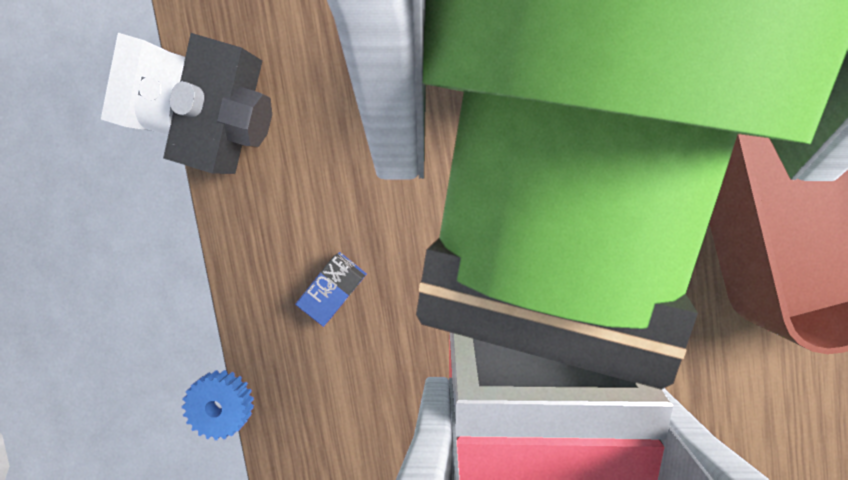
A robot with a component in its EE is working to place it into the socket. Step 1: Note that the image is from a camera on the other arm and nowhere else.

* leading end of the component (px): [541, 310]
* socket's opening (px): [542, 344]
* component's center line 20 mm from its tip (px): [572, 181]
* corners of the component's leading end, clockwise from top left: [466, 261], [632, 300], [661, 389], [421, 324]
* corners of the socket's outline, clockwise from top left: [468, 310], [591, 311], [638, 388], [479, 386]
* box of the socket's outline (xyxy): [468, 310, 638, 388]
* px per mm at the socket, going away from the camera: 2.3
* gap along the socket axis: 26.5 mm
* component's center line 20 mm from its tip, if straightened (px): [553, 181]
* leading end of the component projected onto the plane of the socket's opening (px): [528, 449]
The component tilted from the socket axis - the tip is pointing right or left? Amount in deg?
7 degrees left
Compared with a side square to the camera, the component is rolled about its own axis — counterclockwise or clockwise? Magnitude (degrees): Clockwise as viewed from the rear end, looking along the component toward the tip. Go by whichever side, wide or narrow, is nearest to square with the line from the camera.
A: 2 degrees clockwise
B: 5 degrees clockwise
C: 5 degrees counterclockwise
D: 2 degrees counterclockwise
D
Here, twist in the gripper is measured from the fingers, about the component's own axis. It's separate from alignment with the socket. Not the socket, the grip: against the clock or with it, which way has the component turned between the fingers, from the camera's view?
with
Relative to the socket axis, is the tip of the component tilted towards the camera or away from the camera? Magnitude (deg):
5 degrees towards
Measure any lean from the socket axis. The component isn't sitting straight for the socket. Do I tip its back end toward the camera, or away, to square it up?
Toward
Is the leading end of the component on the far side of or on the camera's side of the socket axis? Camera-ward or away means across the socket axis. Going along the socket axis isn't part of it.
camera's side
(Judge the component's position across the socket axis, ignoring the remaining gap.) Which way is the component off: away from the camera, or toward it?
toward
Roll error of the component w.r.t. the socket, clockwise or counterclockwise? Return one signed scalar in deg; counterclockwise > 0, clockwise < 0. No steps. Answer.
-15
